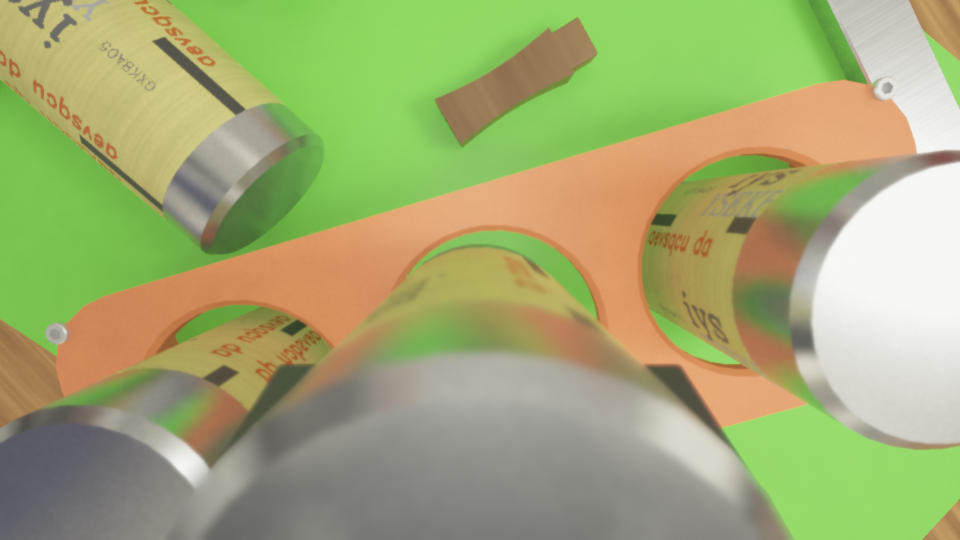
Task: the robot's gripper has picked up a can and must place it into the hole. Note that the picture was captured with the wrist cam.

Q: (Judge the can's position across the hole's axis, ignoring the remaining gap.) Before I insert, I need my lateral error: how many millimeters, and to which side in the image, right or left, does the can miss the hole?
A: 3.7 mm, left
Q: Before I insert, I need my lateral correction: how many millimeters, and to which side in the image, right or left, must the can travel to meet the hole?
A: 3.7 mm, right
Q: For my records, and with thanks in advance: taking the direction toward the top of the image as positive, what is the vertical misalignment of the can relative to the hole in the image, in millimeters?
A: +1.9 mm
